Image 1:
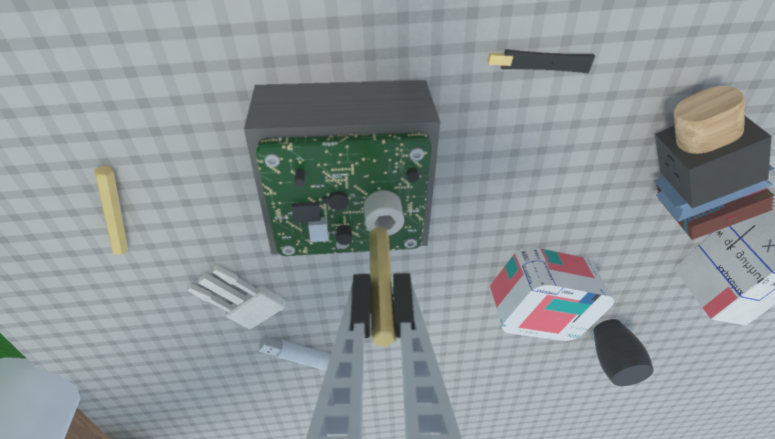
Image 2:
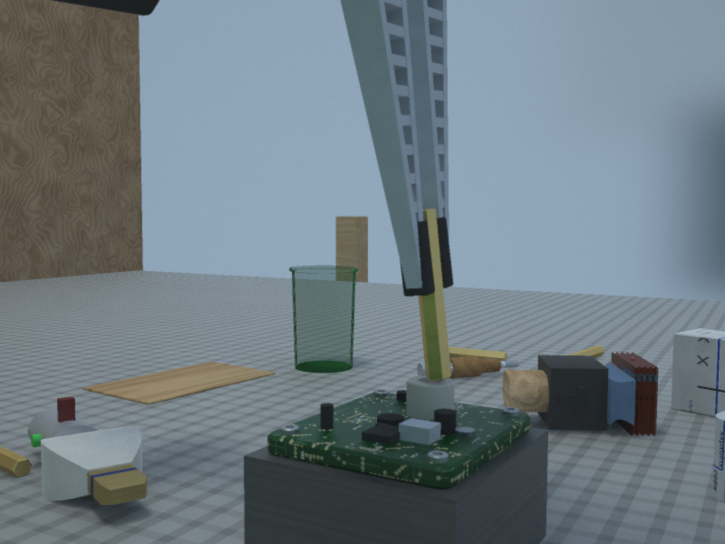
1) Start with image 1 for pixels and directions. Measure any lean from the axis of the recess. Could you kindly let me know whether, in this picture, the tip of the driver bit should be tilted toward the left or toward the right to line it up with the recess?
The tip should be tilted toward the left.
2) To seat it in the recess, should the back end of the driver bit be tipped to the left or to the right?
right
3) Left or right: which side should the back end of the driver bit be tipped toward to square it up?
Right
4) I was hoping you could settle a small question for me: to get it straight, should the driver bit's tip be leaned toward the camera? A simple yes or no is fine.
Yes
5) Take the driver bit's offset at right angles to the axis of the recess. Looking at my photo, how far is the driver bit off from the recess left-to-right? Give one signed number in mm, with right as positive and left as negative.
-2.7 mm
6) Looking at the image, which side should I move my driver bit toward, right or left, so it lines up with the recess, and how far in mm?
Right, 2.7 mm
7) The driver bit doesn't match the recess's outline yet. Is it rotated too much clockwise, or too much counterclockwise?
It's rotated too much clockwise.
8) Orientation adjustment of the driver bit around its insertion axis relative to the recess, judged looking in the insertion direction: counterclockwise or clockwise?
counterclockwise
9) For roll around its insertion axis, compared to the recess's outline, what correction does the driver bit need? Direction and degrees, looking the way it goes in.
Counterclockwise 17°
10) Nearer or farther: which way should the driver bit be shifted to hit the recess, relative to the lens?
Nearer
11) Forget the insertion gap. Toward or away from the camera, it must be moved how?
Toward the camera
